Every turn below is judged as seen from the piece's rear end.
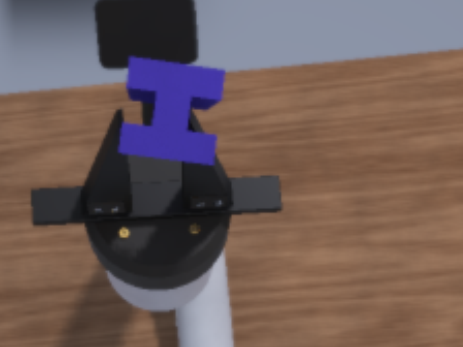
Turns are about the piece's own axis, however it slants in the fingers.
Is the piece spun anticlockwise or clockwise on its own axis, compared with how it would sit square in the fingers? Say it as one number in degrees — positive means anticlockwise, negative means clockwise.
10

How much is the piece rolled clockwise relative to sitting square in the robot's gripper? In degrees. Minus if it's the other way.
-10
